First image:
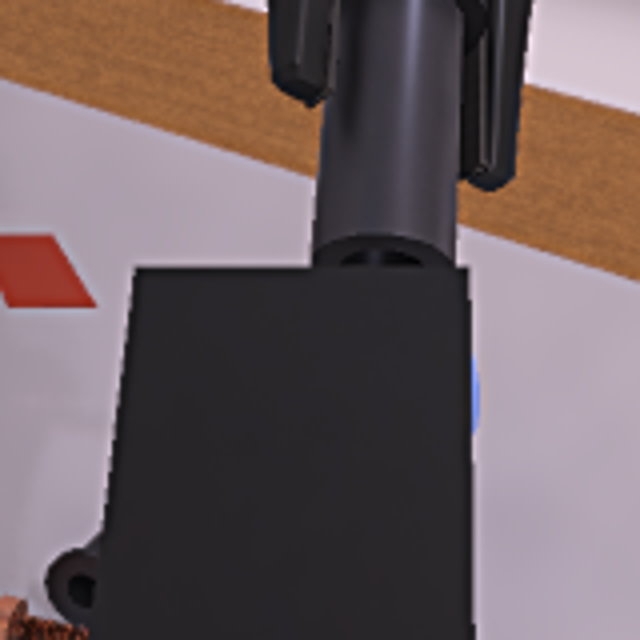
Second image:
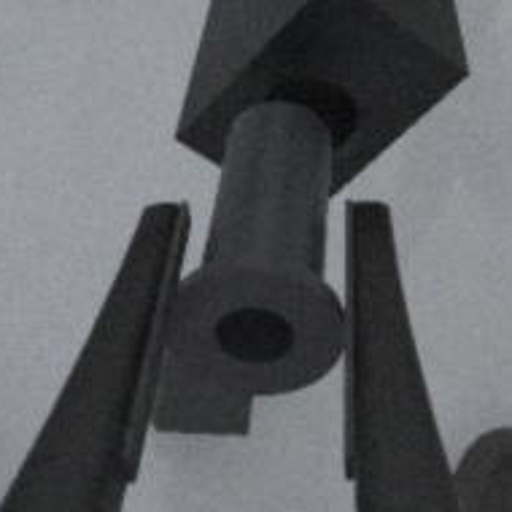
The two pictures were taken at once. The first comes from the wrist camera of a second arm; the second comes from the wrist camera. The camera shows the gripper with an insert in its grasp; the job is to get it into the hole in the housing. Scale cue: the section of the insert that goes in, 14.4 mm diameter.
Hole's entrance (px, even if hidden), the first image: (318,379)
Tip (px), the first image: (382,270)
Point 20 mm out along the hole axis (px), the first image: (326,201)
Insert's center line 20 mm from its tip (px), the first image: (392,103)
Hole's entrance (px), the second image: (309,122)
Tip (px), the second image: (280,143)
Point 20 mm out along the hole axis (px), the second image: (303,215)
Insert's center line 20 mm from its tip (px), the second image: (266,247)
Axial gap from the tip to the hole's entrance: 11.1 mm
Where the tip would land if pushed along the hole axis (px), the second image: (284,96)
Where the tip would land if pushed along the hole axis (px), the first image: (380,373)

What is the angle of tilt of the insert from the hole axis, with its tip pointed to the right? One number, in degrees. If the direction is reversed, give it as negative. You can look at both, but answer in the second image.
1

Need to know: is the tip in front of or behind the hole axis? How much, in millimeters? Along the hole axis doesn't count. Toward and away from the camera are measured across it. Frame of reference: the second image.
4.6 mm in front

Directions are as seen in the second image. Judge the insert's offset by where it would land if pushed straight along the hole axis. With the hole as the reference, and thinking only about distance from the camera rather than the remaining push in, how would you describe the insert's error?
Closer to the camera than the target

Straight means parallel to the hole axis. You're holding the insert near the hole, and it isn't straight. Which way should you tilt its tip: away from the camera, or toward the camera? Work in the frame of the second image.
toward

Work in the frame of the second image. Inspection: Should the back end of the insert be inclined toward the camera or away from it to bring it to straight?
The back end should be inclined 2° away from the camera.

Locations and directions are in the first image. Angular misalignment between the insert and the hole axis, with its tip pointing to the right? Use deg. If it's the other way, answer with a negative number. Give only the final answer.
-2
